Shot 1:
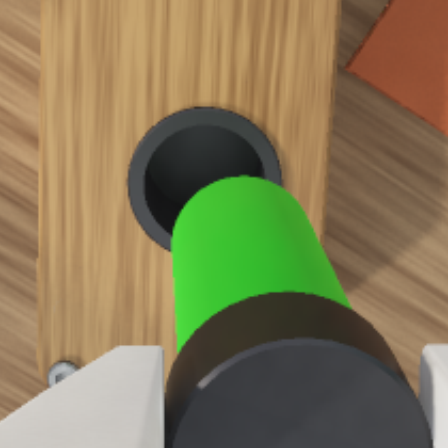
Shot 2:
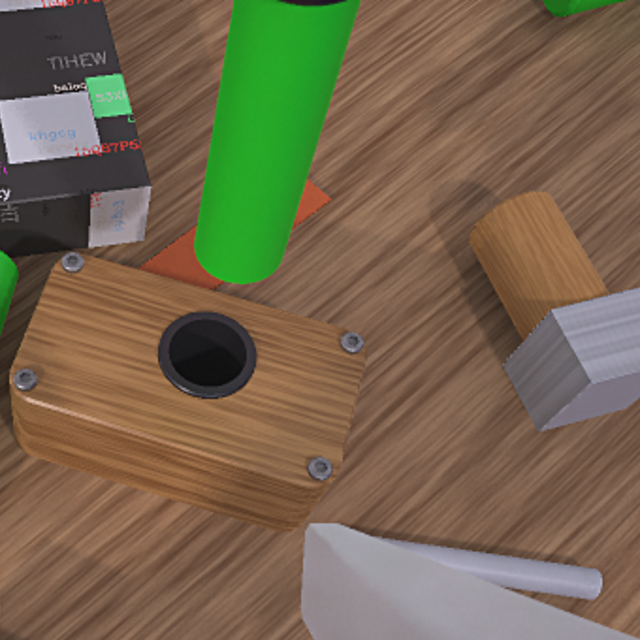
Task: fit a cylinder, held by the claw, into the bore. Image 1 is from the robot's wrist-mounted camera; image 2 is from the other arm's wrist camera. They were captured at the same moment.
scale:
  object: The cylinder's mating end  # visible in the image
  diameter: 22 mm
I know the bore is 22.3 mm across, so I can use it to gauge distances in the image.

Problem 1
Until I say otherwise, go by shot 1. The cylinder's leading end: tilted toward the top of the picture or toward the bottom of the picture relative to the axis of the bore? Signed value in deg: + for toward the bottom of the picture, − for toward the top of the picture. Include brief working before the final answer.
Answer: Leading end at (241, 243)
50 mm back along its center line: (265, 333)
If it were straight, that would be at (258, 348)
The difference has a component of 14.7 px toward the top of the picture
At about 7.62 px/mm, that's 14.7 / 7.62 = 1.9 mm
Its tail end leans asin(1.9 / 50) = 2° that way, so its leading end points toward the bottom of the picture
Final answer: 2
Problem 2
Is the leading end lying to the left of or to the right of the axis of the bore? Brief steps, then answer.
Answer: Leading end at (241, 243), bore at (204, 185)
Gap along the axis ≈ 39.0 mm
Pushed straight in, it lands at (232, 187)
Its miss has a component of 27.9 px to the right
Scale that way ≈ 5.52 px/mm
Offset = 27.9 / 5.52 = 5.1 mm
Final answer: right
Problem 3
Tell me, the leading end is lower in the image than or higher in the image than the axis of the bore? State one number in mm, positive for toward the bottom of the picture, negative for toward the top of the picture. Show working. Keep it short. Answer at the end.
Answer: Leading end at (241, 243), bore at (204, 185)
Gap along the axis ≈ 39.0 mm
Pushed straight in, it lands at (232, 187)
Its miss has a component of 1.4 px toward the bottom of the picture
Scale that way ≈ 5.4 px/mm
Offset = 1.4 / 5.4 = 0.3 mm
Final answer: 0.3
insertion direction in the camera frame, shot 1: [0.00, -0.31, 0.95]
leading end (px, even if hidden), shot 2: (237, 252)
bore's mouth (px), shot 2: (207, 352)
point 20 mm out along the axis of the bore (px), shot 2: (219, 312)
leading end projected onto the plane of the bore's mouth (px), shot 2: (212, 338)
